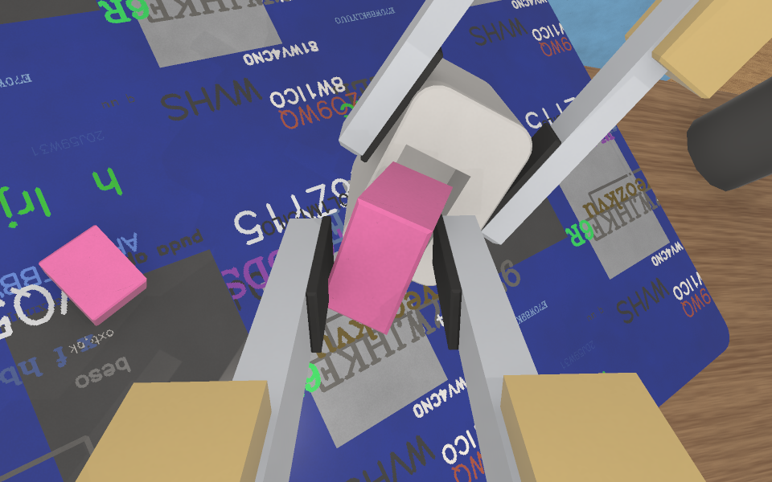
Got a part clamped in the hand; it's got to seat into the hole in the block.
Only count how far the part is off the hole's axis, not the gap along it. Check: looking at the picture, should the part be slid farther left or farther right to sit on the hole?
Farther right
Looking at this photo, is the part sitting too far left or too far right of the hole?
It's sitting too far left.
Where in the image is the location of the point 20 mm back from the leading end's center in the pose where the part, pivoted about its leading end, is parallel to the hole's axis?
[407, 253]
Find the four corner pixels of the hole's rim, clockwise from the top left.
[406, 144], [470, 176], [416, 263], [355, 236]
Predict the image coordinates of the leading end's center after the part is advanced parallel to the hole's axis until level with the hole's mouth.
[404, 212]
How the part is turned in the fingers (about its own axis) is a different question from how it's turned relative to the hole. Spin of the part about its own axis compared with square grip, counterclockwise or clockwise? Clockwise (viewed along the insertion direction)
Clockwise
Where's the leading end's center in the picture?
[404, 218]
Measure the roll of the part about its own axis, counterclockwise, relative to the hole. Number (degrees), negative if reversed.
7
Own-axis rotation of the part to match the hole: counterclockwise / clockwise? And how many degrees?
7° clockwise
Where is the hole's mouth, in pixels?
[411, 207]
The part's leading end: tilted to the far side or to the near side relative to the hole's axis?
Far side
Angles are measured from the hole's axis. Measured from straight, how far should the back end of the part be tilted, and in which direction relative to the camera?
7°, away from the camera
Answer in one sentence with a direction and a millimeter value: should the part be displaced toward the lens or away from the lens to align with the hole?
It should be displaced 1 mm toward the lens.
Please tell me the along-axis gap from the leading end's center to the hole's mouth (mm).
5
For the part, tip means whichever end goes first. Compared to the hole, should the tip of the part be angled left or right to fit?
Left.
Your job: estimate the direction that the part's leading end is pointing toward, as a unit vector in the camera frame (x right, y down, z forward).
[0.24, -0.36, 0.90]
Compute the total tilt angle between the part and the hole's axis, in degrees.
15
